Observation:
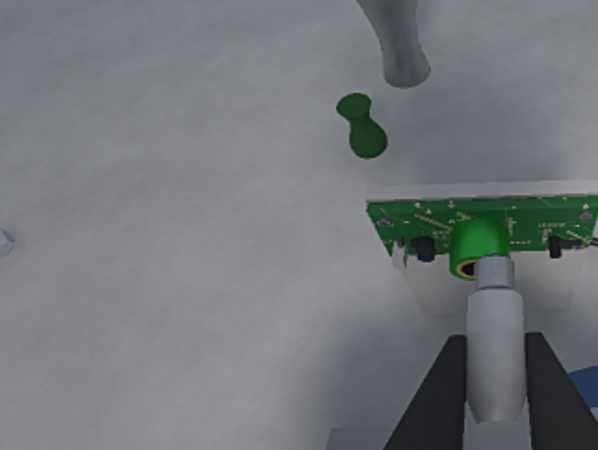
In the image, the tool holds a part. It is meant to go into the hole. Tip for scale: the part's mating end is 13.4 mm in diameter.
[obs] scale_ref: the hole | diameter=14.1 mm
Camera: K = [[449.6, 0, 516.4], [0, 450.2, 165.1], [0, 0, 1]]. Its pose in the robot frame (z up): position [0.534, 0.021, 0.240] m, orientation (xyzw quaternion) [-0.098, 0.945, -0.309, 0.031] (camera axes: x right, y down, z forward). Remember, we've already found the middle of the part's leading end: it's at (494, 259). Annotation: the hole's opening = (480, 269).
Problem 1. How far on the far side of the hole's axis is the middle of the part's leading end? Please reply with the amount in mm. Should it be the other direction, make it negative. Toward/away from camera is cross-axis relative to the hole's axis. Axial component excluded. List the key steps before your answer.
Tip at (494, 259), hole at (480, 269)
Gap along the axis ≈ 2.4 mm
Pushed straight in, it lands at (494, 252)
Its miss has a component of 16.2 px to the near side
Scale that way ≈ 1.18 px/mm
Offset = 16.2 / 1.18 = 13.7 mm
So: -13.7
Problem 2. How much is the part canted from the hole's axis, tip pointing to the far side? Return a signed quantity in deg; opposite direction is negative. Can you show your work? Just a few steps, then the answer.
If it were straight, the part would be seen about 65° from end-on
It's seen about 65° from end-on
Its rear end leans 65 - 65 = 0°
So: 0
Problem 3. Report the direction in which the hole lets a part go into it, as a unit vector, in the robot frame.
[0.24, -0.97, 0.00]
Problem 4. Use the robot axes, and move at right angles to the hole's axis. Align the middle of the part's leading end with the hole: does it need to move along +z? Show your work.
Move right ≈ -5.1 mm, along [-0.97, -0.24, -0.05]
Move to the far side ≈ 13.8 mm, along [0.05, 0.01, -1.00]
z: -5.1 × -0.05 + 13.8 × -1.0 = -13.5 mm
So: no
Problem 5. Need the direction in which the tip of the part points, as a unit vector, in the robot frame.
[0.25, -0.97, -0.01]
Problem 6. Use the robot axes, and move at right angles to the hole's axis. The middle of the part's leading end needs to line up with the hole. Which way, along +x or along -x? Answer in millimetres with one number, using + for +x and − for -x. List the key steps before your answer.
Move right ≈ -5.1 mm, along [-0.97, -0.24, -0.05]
Move to the far side ≈ 13.8 mm, along [0.05, 0.01, -1.00]
x: -5.1 × -0.97 + 13.8 × 0.05 = 5.6 mm
So: 5.6
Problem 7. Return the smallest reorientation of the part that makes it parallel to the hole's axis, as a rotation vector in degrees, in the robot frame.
[-1, 0, 0]
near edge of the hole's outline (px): (479, 261)
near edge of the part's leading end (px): (494, 253)
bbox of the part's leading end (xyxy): [480, 253, 507, 265]
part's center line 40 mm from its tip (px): (496, 386)
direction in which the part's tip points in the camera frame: [-0.05, -0.80, 0.60]
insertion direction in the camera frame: [-0.04, -0.81, 0.59]
